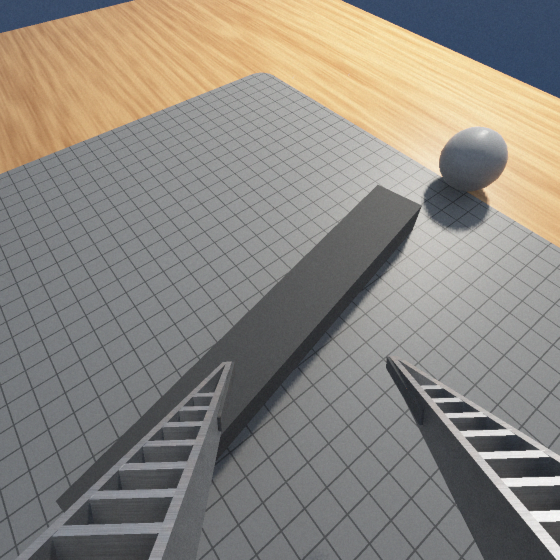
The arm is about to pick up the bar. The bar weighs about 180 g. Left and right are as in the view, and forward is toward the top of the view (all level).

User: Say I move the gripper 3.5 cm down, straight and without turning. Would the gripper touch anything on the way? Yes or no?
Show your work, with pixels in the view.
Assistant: Path of the gripper's tip: (310, 364) to (307, 392)
Height above the table: 5.0 cm to 1.6 cm
After 2.5 cm, a finger hits the bar at (234, 392).
Answer: Yes
